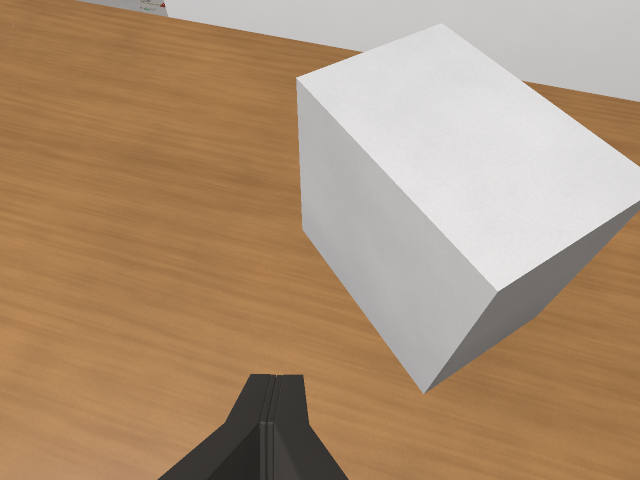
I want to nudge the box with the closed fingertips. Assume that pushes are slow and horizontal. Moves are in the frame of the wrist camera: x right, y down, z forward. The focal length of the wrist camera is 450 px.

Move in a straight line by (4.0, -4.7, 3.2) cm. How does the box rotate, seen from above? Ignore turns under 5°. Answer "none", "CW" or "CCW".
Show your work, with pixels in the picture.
The push goes from (276, 411) to (410, 225).
In the picture, it goes mostly up.
The center of mass is at (432, 213). Projected to the push's height, it's at (440, 190).
The push's line passes through the center of mass.
Pushing up, through the center of mass, slides it with almost no turn.
Answer: none
